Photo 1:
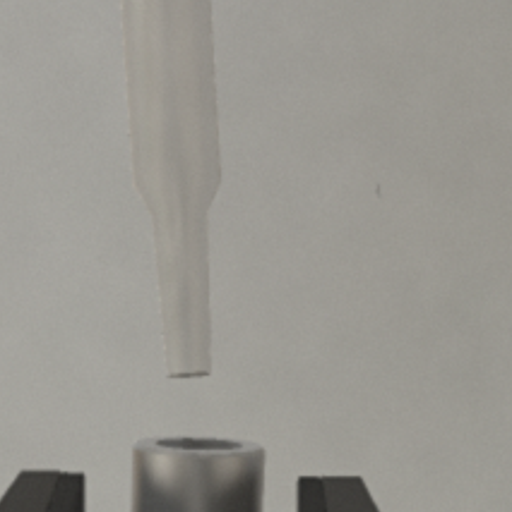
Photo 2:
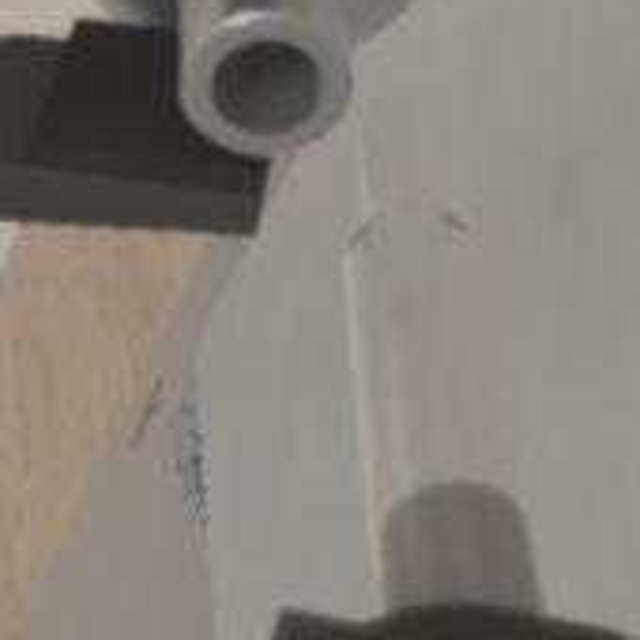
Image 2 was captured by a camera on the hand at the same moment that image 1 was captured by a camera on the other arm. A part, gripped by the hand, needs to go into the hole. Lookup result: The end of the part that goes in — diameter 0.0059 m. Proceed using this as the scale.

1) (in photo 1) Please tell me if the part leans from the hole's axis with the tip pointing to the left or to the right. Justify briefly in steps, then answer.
Tip at (189, 375)
30 mm back along its center line: (170, 82)
If it were straight, that would be at (198, 82)
The difference has a component of 28.0 px to the left
At about 9.85 px/mm, that's 28.0 / 9.85 = 2.8 mm
Its tail end leans asin(2.8 / 30) = 5° that way, so its tip points to the right
Final answer: right
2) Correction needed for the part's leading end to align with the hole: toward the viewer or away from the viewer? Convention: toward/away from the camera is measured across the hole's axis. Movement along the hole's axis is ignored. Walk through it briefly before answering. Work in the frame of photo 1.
Photo 1: tip at (189, 375), hole at (199, 444)
Photo 2: tip at (389, 122), hole at (267, 87)
Let g be the gap along the axis, d the offset away from photo 1's camera, and s the offset to the right in photo 1
s ≈ -1.3 mm
In photo 1 it looks 7.2 mm out along the axis: 0.99 g + 0.13 d = 7.2
In photo 2 it looks 9.0 mm across the axis (right is positive): 0.99 d - 0.11 s = 9.0
Solving: g = 6.1 mm, d = 8.9 mm
Final answer: toward
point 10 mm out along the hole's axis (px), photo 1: (202, 344)
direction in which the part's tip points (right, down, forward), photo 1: [0.05, 0.98, 0.18]
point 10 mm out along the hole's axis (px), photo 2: (271, 162)
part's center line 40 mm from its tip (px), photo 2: (439, 450)
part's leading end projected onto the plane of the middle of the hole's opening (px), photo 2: (383, 77)
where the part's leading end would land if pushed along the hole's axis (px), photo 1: (187, 432)
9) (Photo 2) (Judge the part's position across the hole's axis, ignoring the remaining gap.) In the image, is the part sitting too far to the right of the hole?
Yes
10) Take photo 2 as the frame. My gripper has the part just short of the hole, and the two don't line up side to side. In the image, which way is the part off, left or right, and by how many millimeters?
Right, 9.0 mm
